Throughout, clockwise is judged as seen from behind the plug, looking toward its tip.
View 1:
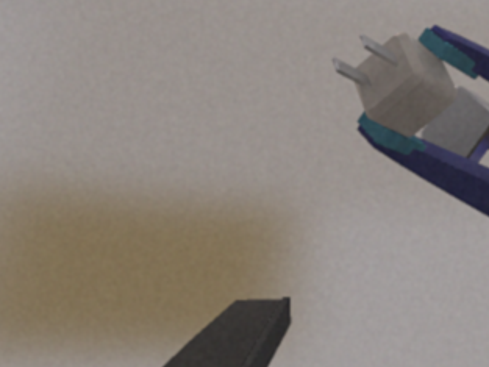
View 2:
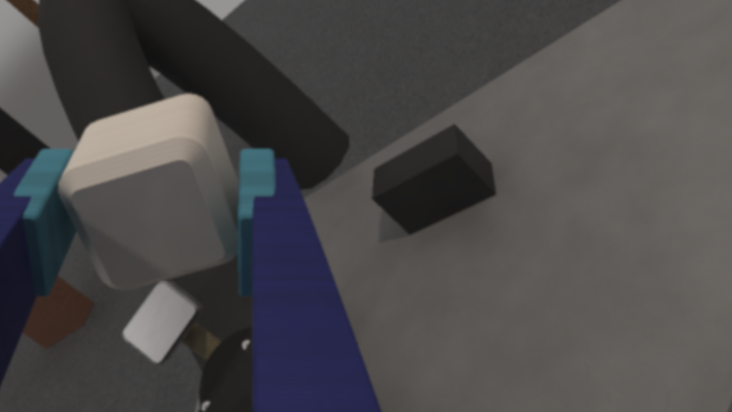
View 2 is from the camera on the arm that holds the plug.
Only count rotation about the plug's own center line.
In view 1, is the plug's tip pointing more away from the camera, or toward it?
Toward
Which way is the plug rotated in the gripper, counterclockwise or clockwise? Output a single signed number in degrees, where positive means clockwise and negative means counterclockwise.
-18
